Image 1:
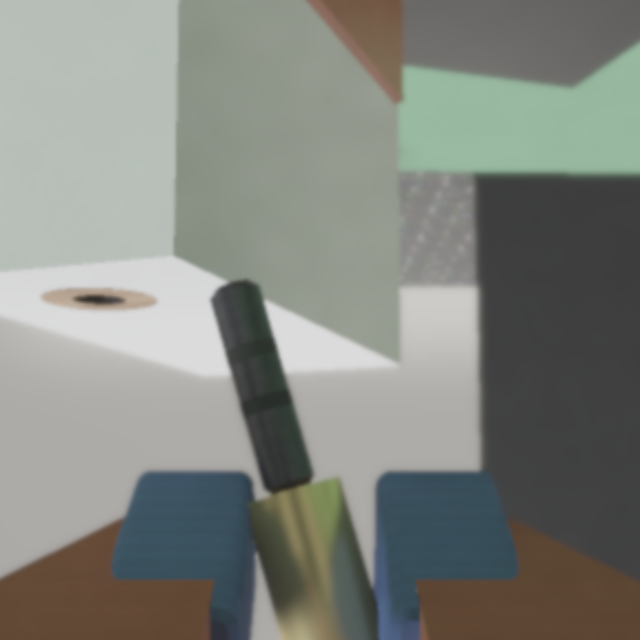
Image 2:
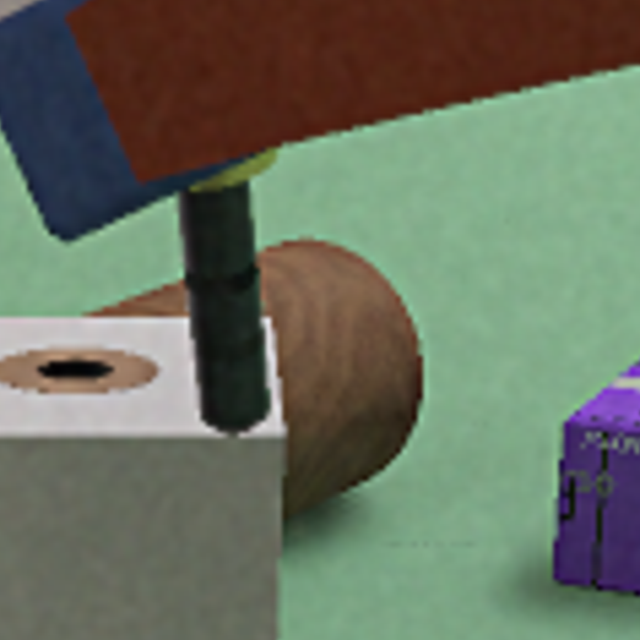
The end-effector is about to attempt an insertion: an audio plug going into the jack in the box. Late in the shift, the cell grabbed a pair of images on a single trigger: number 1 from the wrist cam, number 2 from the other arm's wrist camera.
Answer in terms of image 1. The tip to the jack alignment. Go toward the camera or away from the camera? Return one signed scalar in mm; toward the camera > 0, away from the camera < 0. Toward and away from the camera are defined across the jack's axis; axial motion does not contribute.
-14.1
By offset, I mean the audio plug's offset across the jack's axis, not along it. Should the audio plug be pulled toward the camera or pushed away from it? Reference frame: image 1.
pushed
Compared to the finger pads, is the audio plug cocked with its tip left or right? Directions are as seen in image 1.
Left
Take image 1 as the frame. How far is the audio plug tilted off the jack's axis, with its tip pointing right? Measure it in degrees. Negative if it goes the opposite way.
-16.4
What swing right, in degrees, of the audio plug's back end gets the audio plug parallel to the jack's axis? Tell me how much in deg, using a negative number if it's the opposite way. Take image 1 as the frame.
-16.4
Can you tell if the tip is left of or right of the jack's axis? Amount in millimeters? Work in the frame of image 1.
9.4 mm right
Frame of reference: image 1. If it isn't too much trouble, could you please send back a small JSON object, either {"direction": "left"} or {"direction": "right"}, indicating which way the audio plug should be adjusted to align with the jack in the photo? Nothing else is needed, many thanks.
{"direction": "left"}
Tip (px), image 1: (232, 285)
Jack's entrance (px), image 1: (99, 299)
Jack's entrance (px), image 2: (74, 370)
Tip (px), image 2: (236, 420)
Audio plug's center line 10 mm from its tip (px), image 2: (217, 233)
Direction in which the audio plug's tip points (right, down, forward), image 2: [0.14, 0.73, 0.66]
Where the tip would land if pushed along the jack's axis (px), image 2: (235, 454)
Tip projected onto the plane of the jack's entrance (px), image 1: (232, 260)
